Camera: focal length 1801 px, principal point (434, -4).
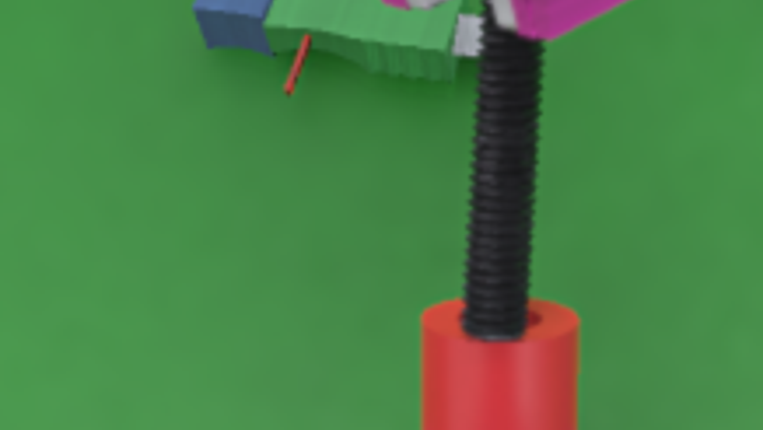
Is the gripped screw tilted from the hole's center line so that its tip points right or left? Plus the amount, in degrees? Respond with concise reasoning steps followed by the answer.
Tip at (493, 331)
20 mm back along its center line: (510, 58)
If it were straight, that would be at (494, 56)
The difference has a component of 16.1 px right
At about 14.22 px/mm, that's 16.1 / 14.22 = 1.1 mm
Its tail end leans asin(1.1 / 20) = 3° that way, so its tip points left
=> left, 3°

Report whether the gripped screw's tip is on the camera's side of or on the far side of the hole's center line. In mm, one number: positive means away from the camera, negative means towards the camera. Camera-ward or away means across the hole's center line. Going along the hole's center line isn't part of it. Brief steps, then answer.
Tip at (493, 331), hole at (499, 318)
Gap along the axis ≈ 0.3 mm
Pushed straight in, it lands at (493, 335)
Its miss has a component of 17.4 px towards the camera
Scale that way ≈ 4.12 px/mm
Offset = 17.4 / 4.12 = 4.2 mm
=> -4.2

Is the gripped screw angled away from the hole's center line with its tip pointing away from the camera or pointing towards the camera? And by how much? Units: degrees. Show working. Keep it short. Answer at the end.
Tip at (493, 331)
20 mm back along its center line: (510, 58)
If it were straight, that would be at (494, 56)
The difference has a component of 0.8 px towards the camera
At about 2.16 px/mm, that's 0.8 / 2.16 = 0.4 mm
Its tail end leans asin(0.4 / 20) = 1° that way, so its tip points away from the camera
=> away, 1°

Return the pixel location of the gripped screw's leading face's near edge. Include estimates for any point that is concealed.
(493, 342)

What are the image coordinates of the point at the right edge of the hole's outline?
(542, 318)

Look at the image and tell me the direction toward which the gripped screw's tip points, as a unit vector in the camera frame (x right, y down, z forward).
[-0.06, 0.99, 0.14]

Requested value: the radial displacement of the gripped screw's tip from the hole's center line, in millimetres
4.3 mm
